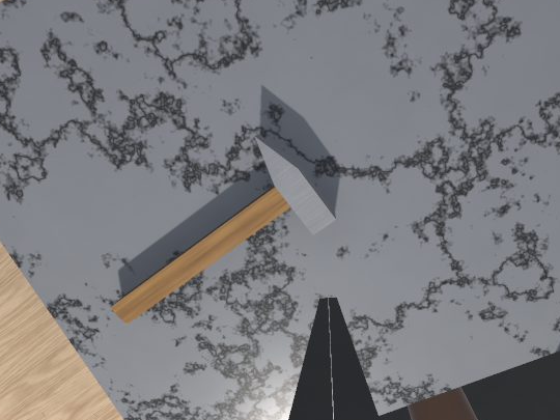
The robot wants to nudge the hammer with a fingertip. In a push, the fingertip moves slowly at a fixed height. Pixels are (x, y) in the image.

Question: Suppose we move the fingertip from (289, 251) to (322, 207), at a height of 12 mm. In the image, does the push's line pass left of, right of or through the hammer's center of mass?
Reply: Right of it

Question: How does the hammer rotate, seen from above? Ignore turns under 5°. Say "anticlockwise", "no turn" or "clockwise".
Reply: anticlockwise
